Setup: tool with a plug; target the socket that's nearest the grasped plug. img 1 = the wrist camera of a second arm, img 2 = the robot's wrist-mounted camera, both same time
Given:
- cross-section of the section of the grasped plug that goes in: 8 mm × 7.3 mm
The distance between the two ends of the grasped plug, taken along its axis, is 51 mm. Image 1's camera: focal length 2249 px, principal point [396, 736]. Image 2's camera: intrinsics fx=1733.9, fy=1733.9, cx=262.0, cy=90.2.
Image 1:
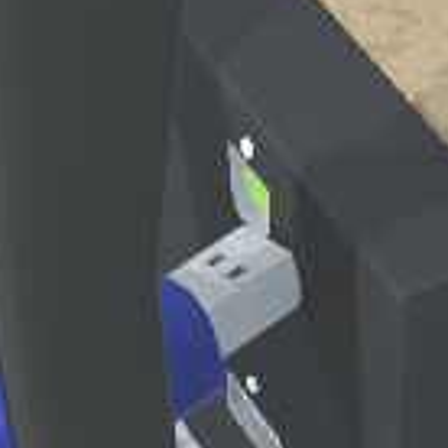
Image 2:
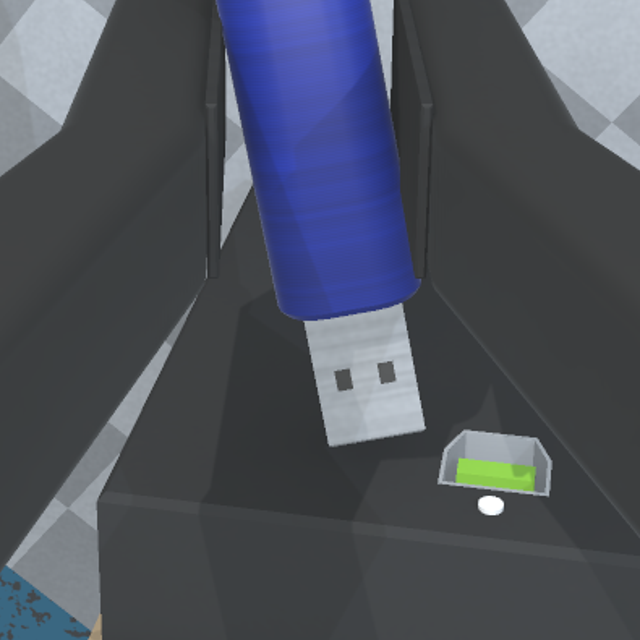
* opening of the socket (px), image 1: [249, 197]
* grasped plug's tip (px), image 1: [276, 266]
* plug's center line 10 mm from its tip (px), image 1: [202, 317]
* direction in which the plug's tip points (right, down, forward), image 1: [0.74, -0.59, 0.34]
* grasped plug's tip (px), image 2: [375, 421]
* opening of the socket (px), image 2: [496, 461]
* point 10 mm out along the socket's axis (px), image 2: [503, 356]
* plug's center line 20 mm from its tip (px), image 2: [331, 196]
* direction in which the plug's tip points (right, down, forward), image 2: [0.19, 0.96, 0.22]
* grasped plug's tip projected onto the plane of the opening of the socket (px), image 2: [374, 445]
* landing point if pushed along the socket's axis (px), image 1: [296, 259]

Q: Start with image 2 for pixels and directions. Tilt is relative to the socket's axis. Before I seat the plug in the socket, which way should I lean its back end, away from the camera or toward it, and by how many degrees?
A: Toward the camera, by 7.2 degrees.

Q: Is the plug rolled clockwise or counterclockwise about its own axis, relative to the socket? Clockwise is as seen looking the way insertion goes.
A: counterclockwise

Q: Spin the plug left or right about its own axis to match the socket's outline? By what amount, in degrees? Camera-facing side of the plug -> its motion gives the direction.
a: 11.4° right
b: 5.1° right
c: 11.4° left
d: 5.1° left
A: c

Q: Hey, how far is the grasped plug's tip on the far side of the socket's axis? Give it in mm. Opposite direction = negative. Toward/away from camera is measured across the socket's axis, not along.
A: 1.2

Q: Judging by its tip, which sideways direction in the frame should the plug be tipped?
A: Left

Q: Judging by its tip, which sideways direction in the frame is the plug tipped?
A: Right

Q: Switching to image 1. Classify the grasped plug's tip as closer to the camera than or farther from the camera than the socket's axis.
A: closer

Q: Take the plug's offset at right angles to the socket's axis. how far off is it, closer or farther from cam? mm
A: closer, 7.1 mm

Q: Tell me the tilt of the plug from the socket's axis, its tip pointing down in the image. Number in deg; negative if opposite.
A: -13.2

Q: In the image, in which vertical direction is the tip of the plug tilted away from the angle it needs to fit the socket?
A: Up
